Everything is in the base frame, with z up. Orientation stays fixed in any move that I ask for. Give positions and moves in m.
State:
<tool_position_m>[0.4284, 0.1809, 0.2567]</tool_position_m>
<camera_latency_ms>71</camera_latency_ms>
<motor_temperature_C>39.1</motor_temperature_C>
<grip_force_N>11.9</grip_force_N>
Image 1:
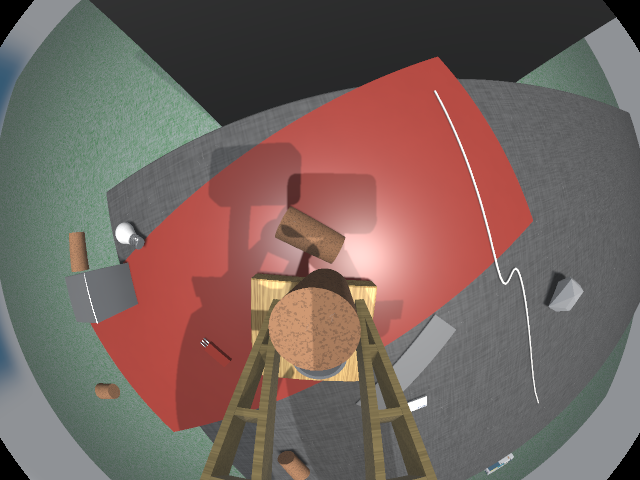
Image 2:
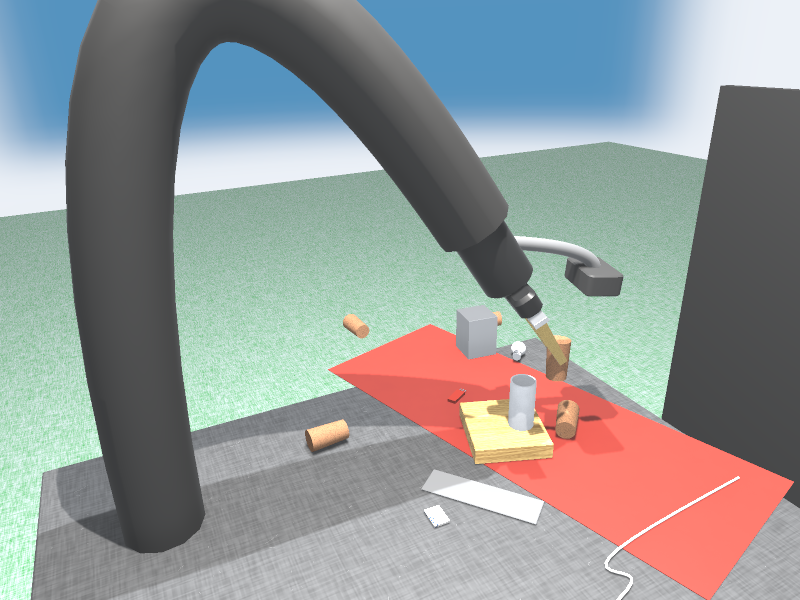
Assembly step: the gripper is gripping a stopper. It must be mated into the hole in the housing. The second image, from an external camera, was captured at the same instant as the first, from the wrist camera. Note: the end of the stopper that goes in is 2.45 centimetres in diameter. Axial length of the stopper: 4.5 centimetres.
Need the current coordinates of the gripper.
[0.4284, 0.1809, 0.2567]
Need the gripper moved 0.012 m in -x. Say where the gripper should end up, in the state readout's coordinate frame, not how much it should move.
[0.4164, 0.1809, 0.2567]
